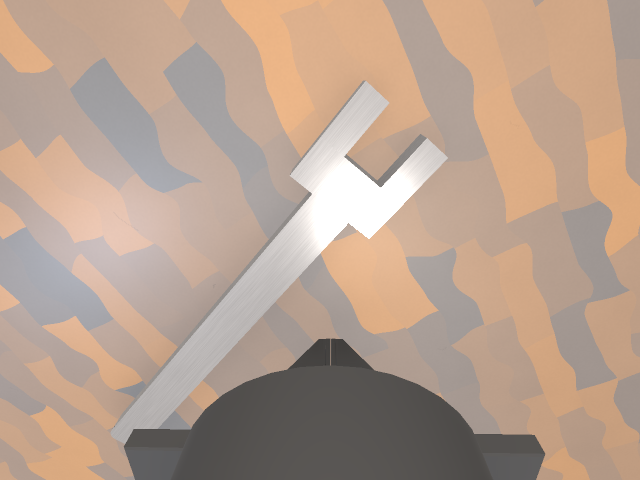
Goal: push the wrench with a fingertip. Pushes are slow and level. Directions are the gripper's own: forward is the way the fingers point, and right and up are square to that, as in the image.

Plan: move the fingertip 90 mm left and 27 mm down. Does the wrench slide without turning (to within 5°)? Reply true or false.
false

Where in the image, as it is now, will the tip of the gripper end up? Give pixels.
(116, 391)

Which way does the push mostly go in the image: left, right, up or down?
left

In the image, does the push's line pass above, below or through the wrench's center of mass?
Below it

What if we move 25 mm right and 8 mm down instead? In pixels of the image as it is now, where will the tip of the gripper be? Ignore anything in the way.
(395, 358)

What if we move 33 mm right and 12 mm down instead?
(415, 366)

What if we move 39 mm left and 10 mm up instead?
(225, 321)

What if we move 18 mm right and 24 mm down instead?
(374, 389)
